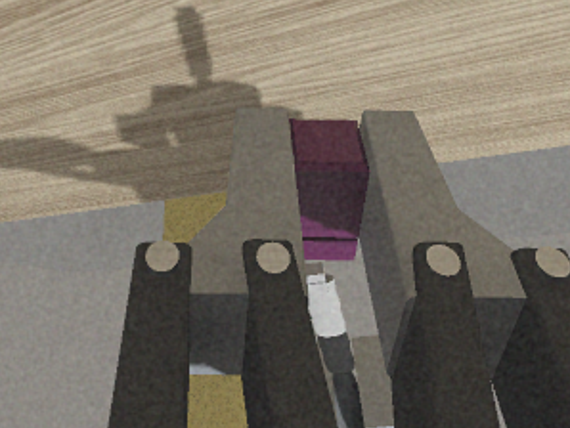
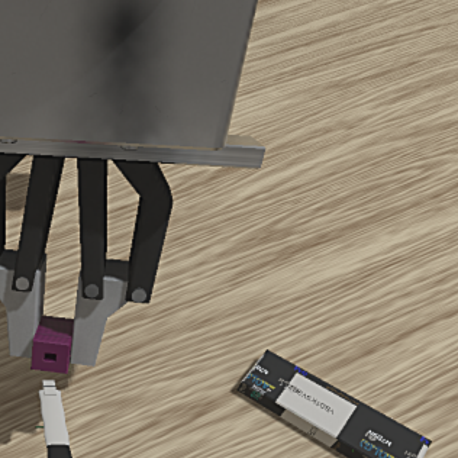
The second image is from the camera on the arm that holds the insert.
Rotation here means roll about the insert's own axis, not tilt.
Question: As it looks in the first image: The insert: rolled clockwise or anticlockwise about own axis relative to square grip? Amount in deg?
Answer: 0°
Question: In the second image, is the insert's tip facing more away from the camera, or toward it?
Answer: away
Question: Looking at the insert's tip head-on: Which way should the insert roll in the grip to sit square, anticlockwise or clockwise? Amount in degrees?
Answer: 0°
